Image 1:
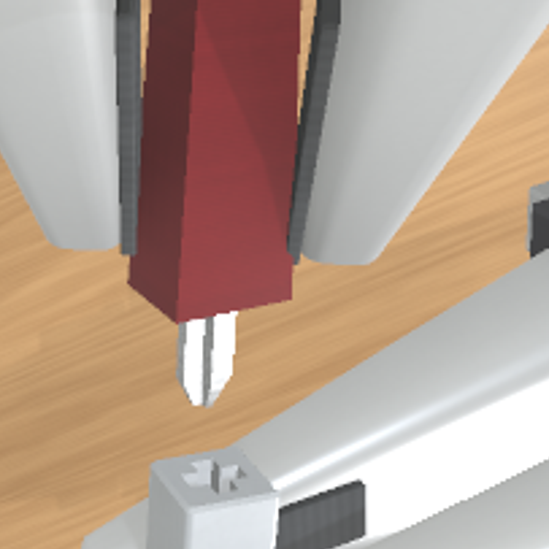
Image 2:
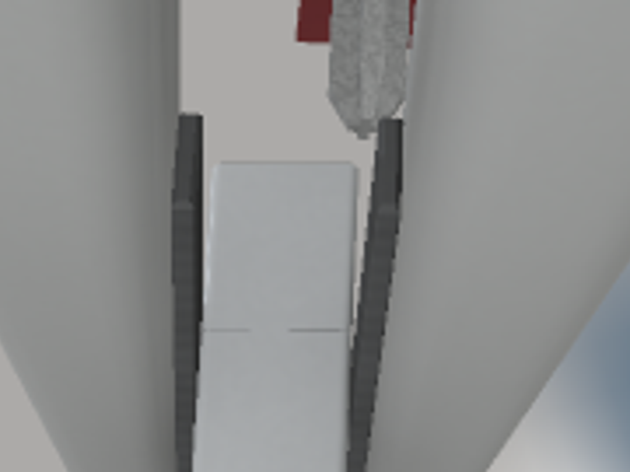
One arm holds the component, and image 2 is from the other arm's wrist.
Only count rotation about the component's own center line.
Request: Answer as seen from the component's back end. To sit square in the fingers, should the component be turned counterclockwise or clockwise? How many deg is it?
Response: Clockwise, 31 deg
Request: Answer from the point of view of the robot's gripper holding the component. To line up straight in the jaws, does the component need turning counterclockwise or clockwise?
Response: Clockwise
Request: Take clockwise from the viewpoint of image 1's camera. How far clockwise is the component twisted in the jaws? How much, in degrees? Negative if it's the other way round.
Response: -31
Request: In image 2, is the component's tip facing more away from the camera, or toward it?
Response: Toward
